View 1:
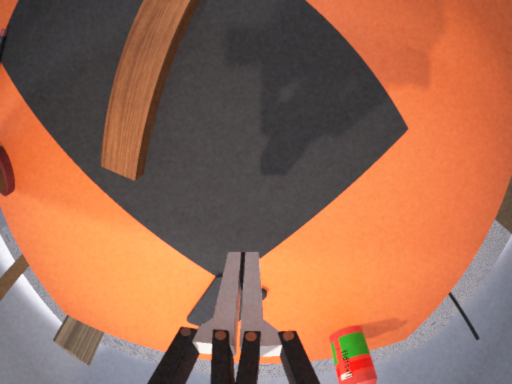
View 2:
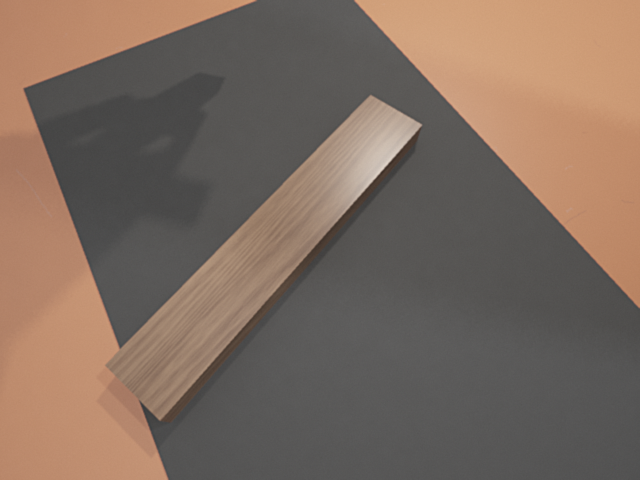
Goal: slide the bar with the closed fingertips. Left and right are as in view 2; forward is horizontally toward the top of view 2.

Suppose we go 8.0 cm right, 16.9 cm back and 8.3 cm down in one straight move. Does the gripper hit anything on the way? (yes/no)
yes
